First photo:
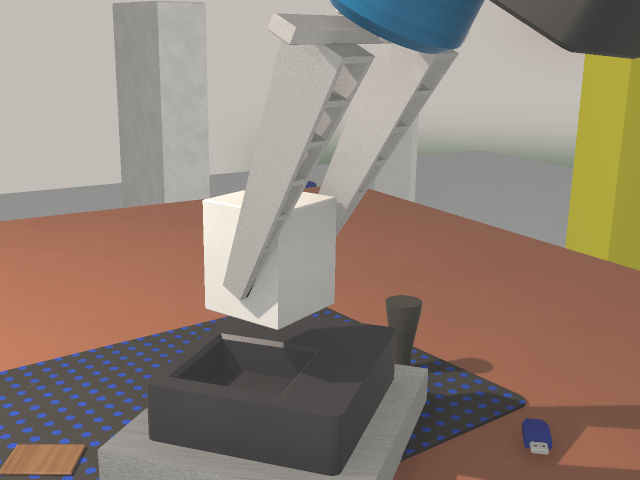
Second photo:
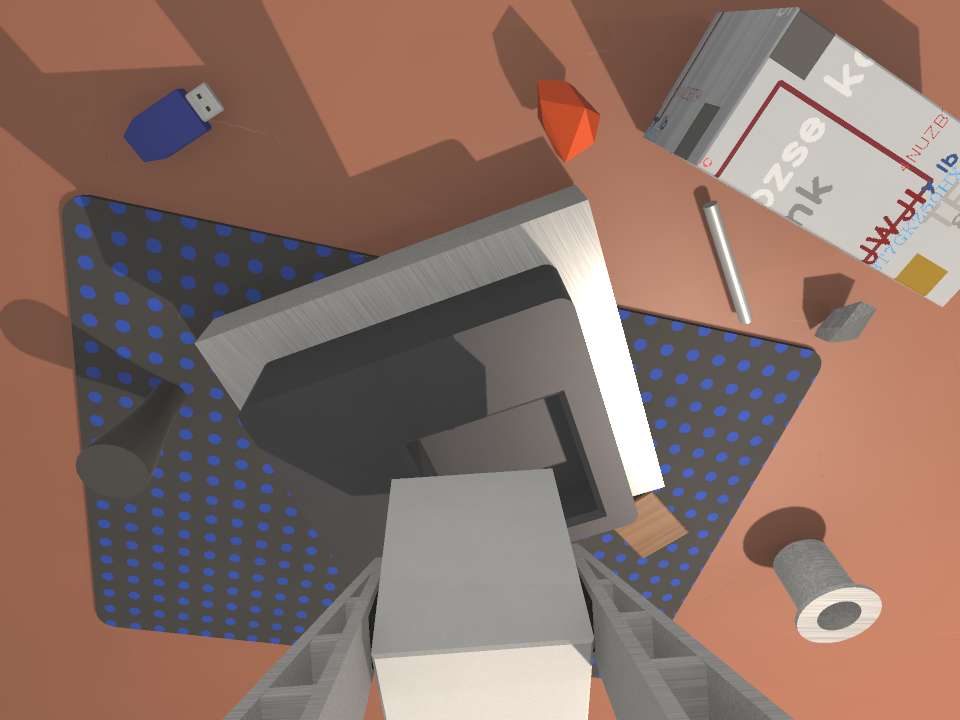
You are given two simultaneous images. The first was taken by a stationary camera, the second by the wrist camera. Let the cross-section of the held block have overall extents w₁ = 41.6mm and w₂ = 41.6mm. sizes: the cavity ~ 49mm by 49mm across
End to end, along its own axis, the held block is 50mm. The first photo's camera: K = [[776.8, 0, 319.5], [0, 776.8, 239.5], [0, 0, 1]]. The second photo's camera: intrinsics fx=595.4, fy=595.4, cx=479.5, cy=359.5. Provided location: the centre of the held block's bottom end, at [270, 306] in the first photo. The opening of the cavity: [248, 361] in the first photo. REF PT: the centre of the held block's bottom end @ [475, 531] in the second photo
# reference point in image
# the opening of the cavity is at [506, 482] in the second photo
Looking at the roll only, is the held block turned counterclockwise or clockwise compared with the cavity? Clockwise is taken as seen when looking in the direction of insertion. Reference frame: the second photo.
Clockwise
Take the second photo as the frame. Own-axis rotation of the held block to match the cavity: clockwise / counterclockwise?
Counterclockwise
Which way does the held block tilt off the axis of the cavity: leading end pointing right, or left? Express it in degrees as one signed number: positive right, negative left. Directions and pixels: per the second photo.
0.0
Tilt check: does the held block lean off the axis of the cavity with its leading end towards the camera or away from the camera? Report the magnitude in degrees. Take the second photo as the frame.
0.0°
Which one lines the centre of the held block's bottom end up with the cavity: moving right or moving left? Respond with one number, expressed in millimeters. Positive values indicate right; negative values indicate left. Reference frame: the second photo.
+10
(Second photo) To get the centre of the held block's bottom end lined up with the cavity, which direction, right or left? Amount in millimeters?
Right, 10 mm
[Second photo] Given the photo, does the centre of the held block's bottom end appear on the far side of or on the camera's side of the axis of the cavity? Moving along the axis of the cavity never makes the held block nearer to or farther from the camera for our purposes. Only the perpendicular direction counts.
Camera's side
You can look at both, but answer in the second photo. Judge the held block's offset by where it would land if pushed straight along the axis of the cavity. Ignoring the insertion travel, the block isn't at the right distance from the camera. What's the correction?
Move it farther from the camera.
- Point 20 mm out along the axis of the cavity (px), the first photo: [248, 320]
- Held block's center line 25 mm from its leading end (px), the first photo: [270, 254]
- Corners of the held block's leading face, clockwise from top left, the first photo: [207, 309], [264, 286], [332, 304], [277, 330]
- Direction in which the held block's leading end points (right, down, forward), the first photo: [-0.02, 0.96, 0.26]
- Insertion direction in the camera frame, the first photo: [-0.02, 0.96, 0.26]
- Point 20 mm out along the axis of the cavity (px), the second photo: [512, 528]
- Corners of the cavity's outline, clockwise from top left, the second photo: [404, 447], [559, 397], [599, 513], [461, 555]
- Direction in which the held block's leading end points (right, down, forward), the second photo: [-0.05, -0.48, 0.87]
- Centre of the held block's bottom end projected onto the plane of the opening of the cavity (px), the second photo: [472, 473]
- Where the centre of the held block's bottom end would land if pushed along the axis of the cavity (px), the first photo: [270, 356]
